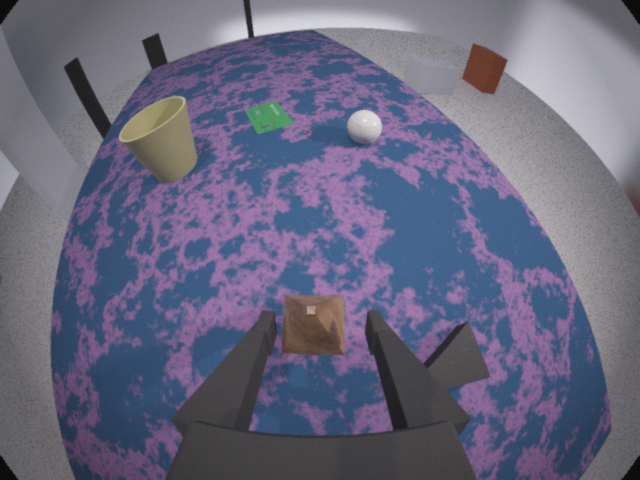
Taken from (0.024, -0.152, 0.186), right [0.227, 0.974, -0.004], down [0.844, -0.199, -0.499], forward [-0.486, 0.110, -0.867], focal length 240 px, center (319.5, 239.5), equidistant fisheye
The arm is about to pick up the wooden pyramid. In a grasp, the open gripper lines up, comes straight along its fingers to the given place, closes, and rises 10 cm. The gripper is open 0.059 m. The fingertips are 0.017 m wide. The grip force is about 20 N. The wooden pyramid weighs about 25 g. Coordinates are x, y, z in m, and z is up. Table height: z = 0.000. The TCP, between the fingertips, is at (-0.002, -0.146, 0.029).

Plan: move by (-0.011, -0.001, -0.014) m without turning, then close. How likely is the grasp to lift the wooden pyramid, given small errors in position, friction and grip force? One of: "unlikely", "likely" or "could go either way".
likely

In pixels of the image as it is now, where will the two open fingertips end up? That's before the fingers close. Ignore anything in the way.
(275, 312) and (356, 312)

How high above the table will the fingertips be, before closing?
0.015 m

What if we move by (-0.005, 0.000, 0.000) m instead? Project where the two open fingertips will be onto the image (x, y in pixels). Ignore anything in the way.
(274, 316) and (363, 316)

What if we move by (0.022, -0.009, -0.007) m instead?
(271, 358) and (360, 359)
